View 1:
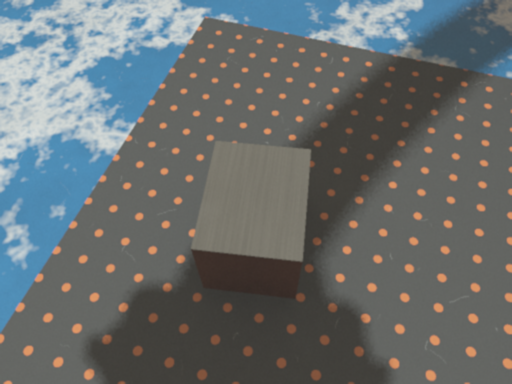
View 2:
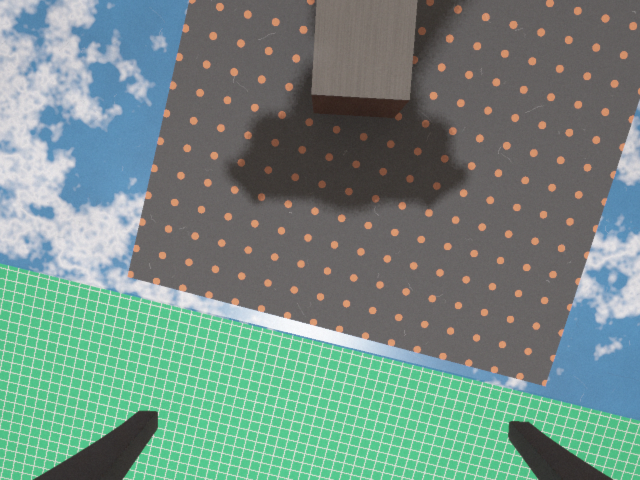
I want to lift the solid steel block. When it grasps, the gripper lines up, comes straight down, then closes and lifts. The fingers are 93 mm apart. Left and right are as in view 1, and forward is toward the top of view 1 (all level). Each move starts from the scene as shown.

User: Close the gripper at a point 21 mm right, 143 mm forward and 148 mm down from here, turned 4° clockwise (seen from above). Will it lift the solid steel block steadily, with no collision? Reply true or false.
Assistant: true

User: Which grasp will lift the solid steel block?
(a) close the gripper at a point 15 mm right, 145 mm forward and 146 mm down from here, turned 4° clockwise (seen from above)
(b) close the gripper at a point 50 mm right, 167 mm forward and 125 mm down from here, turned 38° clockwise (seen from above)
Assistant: (a)

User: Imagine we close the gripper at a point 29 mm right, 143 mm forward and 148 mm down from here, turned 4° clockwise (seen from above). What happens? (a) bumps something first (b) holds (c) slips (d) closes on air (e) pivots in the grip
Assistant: b

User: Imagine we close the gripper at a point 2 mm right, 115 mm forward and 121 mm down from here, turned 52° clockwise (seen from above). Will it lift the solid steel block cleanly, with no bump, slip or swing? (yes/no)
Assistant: no

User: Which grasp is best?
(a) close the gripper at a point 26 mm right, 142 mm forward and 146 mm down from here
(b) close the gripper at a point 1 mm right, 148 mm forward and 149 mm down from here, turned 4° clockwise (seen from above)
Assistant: (a)

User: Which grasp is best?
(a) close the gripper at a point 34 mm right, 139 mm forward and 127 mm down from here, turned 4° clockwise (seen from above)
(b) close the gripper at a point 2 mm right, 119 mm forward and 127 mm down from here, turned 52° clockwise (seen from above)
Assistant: (a)

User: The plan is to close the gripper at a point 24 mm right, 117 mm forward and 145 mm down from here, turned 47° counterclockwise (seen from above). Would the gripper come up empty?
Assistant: Yes

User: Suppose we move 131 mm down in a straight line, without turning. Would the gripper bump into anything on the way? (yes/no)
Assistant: no

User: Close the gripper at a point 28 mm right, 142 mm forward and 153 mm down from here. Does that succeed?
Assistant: Yes.
